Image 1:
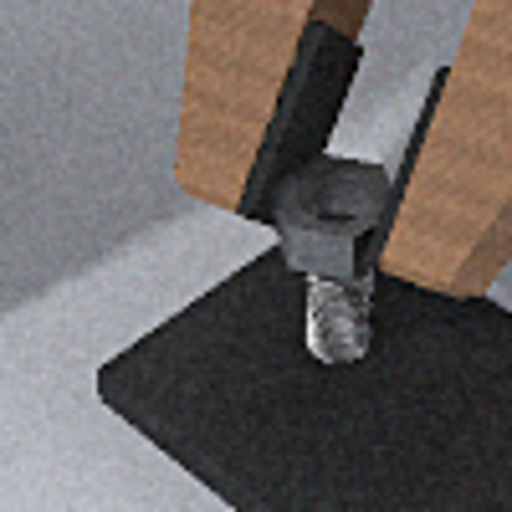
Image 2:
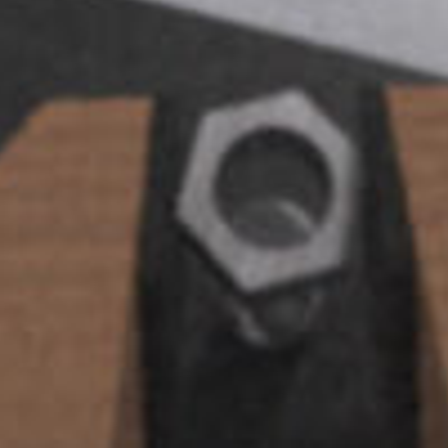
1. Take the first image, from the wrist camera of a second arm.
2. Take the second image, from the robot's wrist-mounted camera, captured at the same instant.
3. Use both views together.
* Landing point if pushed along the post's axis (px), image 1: [335, 269]
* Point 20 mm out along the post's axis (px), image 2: [271, 123]
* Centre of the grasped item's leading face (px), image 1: [336, 239]

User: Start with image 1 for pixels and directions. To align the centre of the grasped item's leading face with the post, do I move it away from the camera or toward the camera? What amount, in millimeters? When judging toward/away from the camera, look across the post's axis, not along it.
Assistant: Away, 1 mm

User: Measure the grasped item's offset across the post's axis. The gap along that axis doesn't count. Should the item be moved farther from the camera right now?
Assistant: Yes
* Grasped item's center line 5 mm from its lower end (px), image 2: [273, 187]
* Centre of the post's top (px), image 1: [340, 262]
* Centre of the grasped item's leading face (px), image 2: [271, 212]
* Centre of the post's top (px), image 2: [272, 249]
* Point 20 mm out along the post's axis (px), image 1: [343, 94]

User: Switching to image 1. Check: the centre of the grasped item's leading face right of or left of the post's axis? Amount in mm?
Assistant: 0 mm
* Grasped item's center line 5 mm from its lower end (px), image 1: [336, 196]
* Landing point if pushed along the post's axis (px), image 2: [271, 233]
